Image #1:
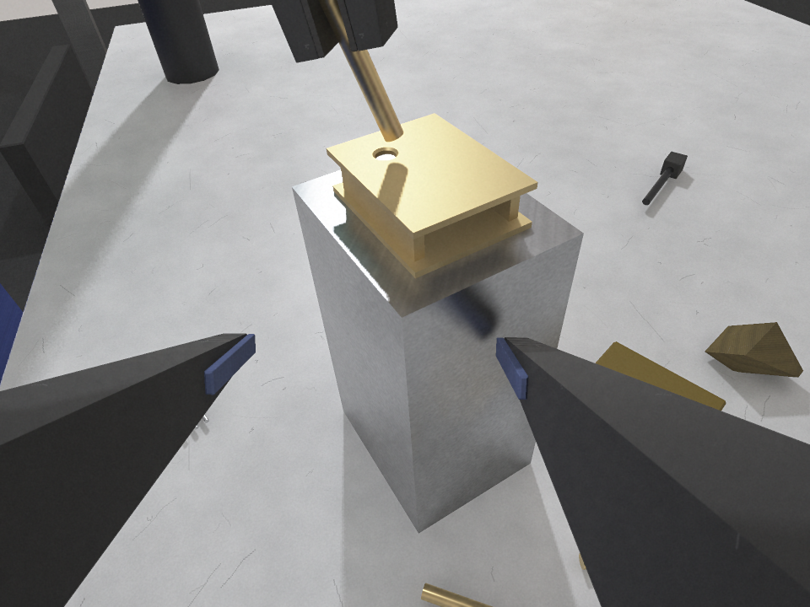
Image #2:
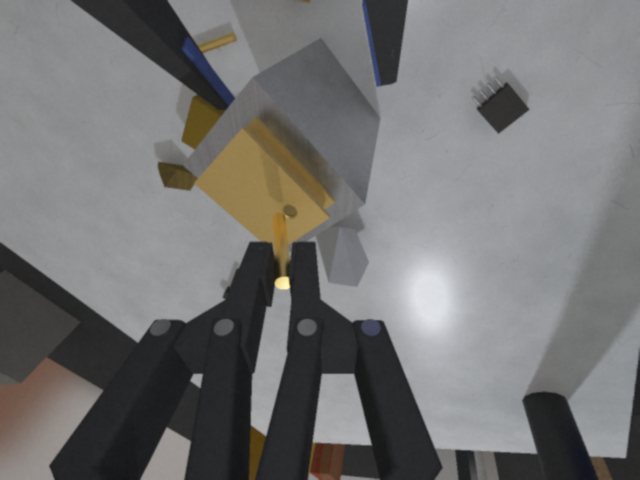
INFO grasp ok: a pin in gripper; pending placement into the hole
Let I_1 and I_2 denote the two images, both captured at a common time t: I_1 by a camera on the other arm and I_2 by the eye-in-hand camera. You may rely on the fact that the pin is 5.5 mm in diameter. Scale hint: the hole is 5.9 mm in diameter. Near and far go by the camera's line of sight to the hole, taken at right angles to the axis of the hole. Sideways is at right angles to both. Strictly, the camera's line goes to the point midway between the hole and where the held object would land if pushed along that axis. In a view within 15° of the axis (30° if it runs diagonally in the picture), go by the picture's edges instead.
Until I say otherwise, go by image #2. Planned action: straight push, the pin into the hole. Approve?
No. Swing the pin's tail end 17 degrees to the left and 11 degrees further from the camera, pivoting on its leading end. Shift the pin 2.4 mm to the right and 1.4 mm nearer to the camera. Then guide it straight in.
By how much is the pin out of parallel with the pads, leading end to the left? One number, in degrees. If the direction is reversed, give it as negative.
9
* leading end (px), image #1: (394, 136)
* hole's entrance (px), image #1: (385, 153)
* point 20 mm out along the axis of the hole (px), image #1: (379, 80)
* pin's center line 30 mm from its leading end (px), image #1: (341, 21)
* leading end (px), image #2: (279, 218)
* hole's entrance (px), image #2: (289, 211)
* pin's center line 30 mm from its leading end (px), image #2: (282, 268)
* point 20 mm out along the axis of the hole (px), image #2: (273, 241)
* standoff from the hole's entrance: 5.2 mm
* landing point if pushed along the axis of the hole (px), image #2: (282, 211)
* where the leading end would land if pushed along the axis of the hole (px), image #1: (395, 154)
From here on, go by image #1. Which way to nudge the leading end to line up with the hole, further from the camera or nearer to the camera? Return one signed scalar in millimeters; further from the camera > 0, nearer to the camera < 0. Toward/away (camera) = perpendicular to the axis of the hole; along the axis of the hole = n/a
0.6
